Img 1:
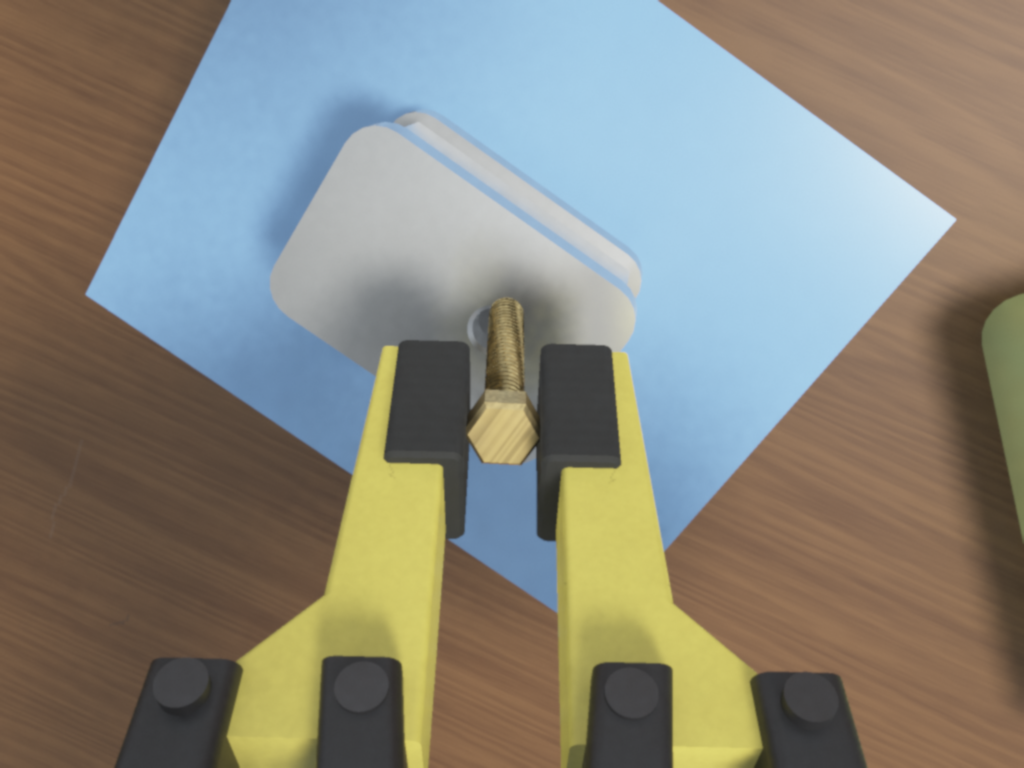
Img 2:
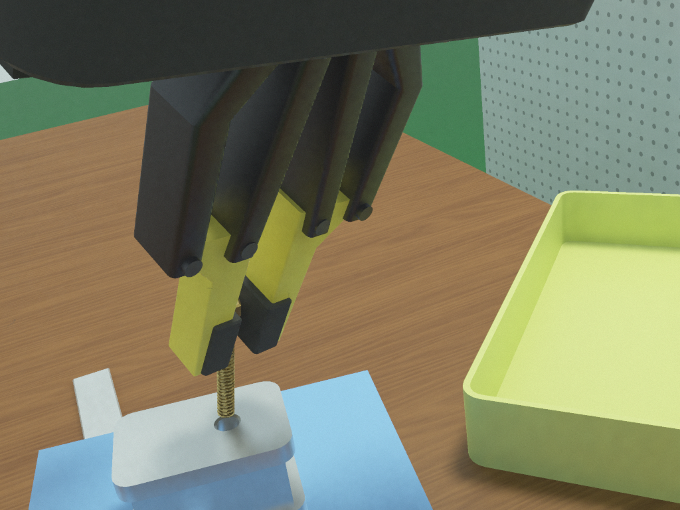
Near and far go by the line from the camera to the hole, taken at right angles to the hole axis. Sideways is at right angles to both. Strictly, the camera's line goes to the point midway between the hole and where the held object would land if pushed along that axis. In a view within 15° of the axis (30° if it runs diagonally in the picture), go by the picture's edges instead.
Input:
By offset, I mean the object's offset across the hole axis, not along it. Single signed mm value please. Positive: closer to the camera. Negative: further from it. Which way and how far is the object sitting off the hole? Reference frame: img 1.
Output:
3.6

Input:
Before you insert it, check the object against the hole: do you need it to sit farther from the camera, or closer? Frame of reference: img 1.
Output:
Farther

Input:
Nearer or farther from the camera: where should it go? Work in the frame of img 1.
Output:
farther

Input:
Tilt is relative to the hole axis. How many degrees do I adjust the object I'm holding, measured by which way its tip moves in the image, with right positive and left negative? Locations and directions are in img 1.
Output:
10.9°
